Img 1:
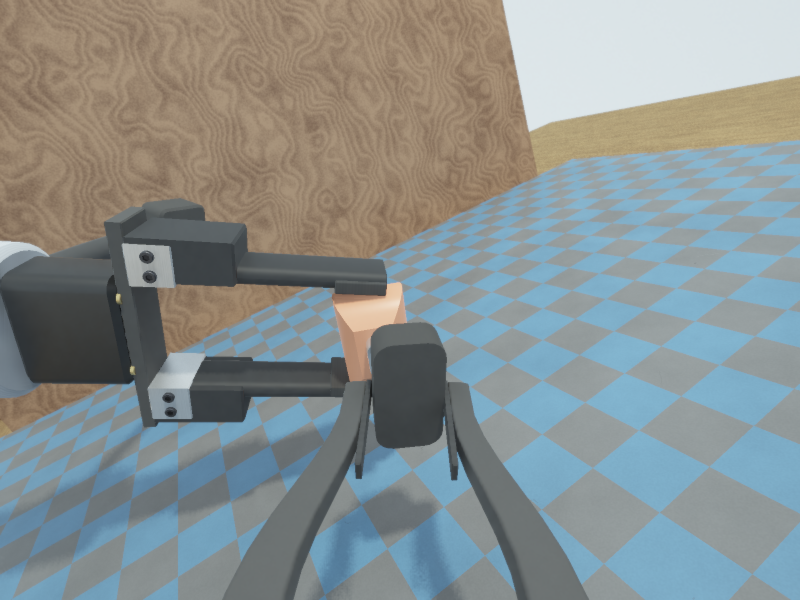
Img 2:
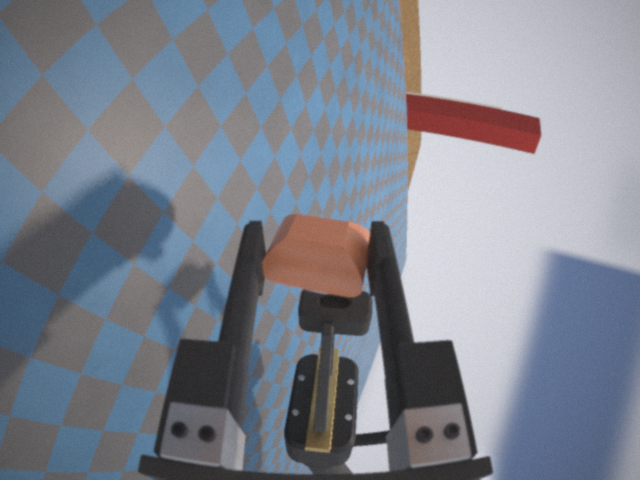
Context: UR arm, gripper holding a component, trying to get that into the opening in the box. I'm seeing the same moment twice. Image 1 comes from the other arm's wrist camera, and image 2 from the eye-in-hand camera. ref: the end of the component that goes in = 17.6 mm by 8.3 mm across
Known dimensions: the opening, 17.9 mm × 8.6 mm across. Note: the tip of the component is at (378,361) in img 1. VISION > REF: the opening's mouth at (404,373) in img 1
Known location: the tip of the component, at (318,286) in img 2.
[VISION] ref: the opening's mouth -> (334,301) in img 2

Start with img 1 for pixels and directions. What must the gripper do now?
Roll the component 7° counterclockwise, as seen from its rear end. Move the component 9.2 mm right and 7.4 mm to the near side. Then slide it straight in.
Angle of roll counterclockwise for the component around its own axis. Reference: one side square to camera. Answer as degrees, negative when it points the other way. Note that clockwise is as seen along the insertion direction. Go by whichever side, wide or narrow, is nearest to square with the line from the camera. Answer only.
-1
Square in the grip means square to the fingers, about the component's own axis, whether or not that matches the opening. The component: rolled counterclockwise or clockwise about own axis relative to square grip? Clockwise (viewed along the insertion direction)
Clockwise
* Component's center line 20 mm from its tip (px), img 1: (374,337)
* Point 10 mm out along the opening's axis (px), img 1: (401,358)
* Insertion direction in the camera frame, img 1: [0.13, 0.44, -0.89]
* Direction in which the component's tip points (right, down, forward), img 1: [0.13, 0.44, -0.89]
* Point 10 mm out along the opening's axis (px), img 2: (335,290)
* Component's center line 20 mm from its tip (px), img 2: (318,259)
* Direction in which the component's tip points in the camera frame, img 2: [0.00, 0.76, 0.65]
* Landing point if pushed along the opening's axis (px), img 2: (317,311)
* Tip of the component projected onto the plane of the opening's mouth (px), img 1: (383,394)
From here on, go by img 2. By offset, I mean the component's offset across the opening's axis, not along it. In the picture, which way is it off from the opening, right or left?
left
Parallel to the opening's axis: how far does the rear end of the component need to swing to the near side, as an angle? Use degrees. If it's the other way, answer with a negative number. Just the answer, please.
0
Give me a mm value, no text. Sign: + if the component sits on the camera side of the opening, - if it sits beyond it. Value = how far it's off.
7.4
